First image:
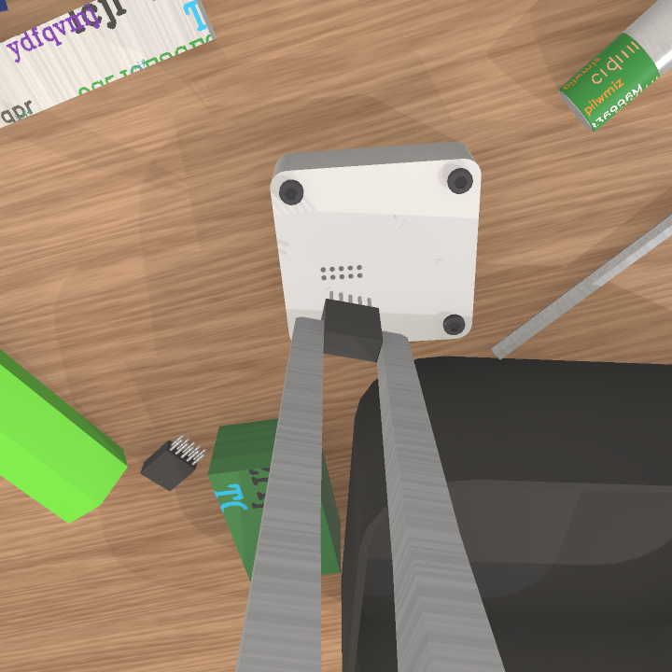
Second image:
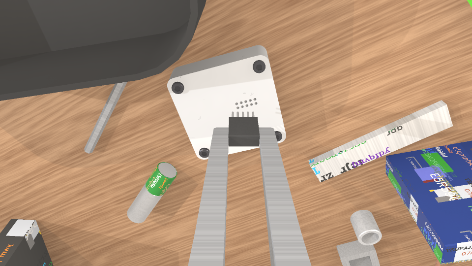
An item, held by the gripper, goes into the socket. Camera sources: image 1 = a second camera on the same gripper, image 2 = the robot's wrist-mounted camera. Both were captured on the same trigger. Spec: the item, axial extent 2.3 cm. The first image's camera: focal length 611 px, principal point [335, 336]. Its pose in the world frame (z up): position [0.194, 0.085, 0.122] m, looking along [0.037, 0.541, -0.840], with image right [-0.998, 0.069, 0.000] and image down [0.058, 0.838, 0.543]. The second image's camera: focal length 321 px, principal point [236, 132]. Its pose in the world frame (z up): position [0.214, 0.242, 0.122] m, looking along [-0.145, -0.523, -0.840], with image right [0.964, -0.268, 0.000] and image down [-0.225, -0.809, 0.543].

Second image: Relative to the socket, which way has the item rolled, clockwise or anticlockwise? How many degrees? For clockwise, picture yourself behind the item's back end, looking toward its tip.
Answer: 16 deg clockwise

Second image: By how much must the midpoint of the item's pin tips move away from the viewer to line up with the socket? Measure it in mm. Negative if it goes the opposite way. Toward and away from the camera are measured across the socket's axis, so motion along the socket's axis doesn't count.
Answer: 1

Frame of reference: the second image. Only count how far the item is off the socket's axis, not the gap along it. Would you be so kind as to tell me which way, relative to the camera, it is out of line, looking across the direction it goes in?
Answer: Toward the camera

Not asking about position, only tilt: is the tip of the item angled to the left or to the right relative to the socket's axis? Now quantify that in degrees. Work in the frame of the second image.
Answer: 0 deg

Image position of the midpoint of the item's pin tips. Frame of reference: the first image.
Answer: [349, 300]

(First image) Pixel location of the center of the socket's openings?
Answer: [341, 272]

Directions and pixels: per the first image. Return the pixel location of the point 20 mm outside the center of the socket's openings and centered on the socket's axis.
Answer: [342, 308]

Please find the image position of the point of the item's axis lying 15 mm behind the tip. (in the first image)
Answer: [350, 329]

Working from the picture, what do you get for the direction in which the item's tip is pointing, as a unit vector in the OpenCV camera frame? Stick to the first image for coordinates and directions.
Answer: [0.00, -0.53, 0.85]

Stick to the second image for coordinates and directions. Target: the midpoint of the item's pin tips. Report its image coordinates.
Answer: [242, 114]

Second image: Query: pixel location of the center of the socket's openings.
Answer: [246, 103]

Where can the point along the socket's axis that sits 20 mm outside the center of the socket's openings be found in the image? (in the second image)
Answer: [247, 122]

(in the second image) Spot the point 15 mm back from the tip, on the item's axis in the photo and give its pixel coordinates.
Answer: [243, 131]

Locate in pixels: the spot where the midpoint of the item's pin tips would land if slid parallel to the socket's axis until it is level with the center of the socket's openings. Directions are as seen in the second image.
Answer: [242, 102]

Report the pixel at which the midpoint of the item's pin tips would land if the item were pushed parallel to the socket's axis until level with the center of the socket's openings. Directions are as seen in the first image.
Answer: [348, 276]

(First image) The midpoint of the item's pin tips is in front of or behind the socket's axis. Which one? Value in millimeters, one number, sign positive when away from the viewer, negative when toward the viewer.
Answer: 1

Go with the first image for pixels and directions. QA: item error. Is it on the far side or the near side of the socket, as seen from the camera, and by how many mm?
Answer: Far side, 1 mm
